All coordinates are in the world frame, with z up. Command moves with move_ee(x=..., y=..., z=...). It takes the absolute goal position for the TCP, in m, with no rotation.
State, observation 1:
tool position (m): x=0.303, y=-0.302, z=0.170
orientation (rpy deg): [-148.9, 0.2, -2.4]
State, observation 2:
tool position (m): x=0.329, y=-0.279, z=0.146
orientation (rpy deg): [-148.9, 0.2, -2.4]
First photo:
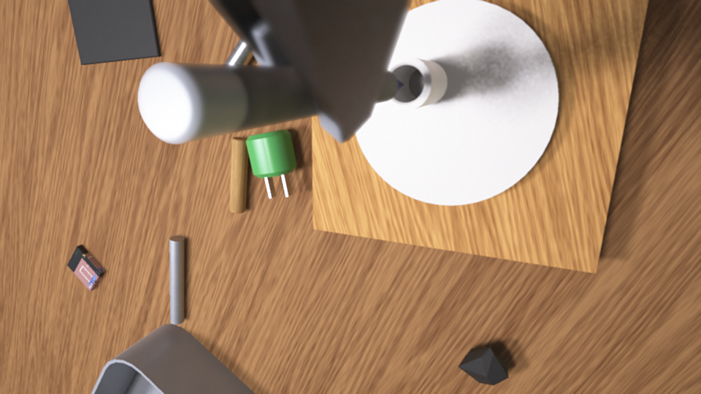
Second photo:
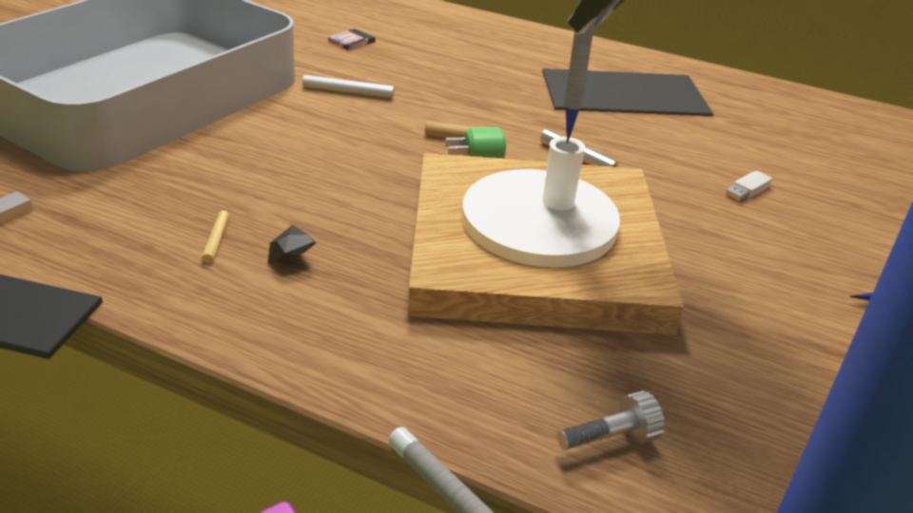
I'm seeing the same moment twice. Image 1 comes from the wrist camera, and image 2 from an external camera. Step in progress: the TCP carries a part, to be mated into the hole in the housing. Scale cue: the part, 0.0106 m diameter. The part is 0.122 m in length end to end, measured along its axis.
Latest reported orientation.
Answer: [-148.9, 0.2, -2.4]
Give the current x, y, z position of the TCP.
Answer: x=0.329, y=-0.279, z=0.146
